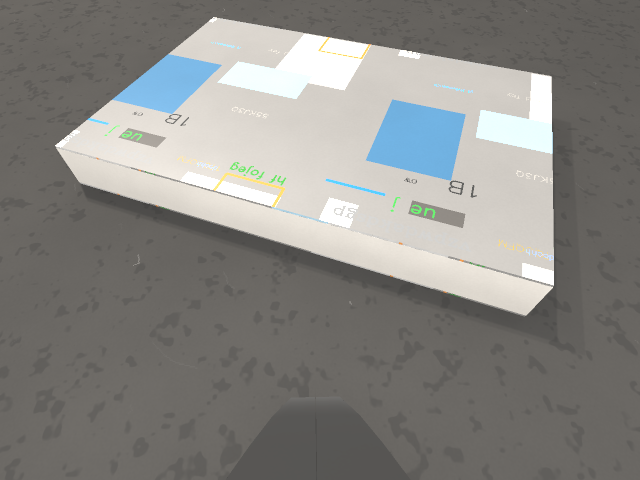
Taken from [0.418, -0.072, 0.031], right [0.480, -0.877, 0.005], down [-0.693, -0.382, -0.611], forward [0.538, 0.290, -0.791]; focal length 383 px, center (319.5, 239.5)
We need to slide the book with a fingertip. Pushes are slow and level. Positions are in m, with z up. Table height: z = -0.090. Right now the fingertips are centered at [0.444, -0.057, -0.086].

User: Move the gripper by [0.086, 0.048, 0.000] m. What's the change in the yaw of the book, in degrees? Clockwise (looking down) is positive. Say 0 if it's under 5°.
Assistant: 0

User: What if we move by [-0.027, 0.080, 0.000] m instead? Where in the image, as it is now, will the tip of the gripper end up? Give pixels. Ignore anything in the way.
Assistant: [50, 352]

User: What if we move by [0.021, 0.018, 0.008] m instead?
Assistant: [297, 307]
